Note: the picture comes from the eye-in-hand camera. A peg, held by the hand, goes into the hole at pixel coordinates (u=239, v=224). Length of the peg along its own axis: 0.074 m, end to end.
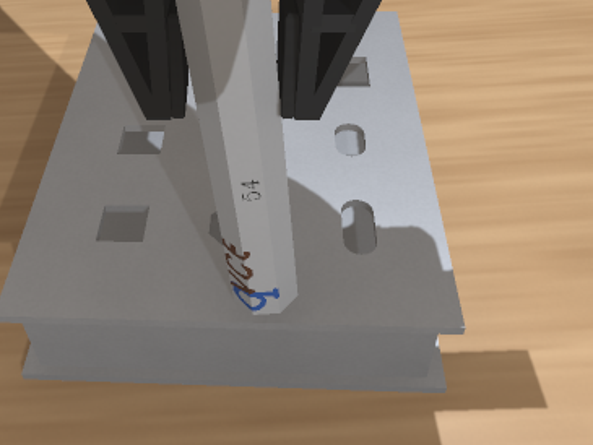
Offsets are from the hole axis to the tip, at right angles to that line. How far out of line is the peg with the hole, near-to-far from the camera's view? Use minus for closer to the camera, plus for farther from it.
-16 mm
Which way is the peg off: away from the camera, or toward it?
toward
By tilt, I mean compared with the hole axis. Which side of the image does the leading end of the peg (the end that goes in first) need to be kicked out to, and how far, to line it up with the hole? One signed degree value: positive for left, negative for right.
4°
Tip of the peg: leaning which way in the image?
Right
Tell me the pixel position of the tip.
[265, 286]
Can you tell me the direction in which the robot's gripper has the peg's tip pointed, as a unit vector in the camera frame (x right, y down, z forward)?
[0.13, 0.74, 0.66]
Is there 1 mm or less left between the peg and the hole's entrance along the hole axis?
Yes
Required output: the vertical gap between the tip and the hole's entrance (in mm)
1 mm
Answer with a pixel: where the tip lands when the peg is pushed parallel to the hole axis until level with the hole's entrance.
[265, 288]
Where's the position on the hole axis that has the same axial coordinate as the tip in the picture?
[239, 222]
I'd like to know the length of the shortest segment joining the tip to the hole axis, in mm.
16 mm
